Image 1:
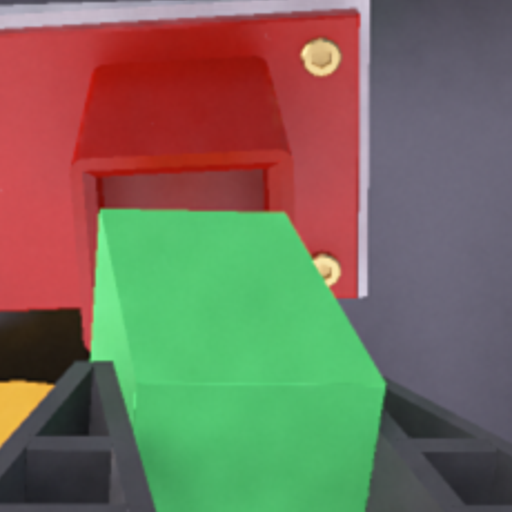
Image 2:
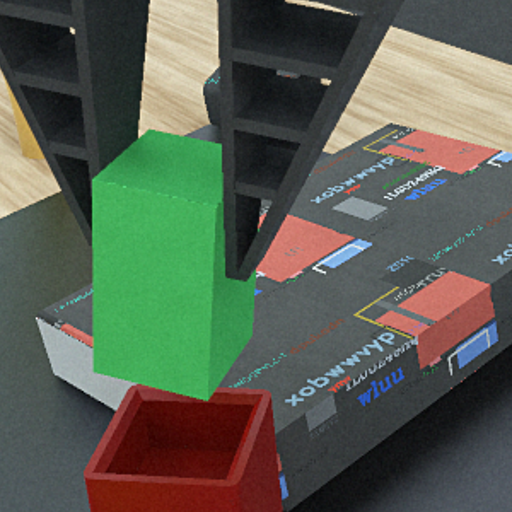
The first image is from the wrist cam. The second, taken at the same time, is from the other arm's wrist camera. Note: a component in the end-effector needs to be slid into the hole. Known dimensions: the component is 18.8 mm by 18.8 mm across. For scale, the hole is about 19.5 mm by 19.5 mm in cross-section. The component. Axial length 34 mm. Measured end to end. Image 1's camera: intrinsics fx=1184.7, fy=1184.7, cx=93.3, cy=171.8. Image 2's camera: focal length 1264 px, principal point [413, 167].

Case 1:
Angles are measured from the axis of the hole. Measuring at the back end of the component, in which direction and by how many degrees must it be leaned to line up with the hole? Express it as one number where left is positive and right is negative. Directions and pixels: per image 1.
+8°
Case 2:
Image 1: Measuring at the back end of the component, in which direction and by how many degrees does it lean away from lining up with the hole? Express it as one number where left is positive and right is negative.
-8°
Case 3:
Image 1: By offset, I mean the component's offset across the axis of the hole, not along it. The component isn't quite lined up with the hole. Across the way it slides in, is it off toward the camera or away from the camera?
toward
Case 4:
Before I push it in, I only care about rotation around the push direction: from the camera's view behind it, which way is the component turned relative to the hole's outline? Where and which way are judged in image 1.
Clockwise
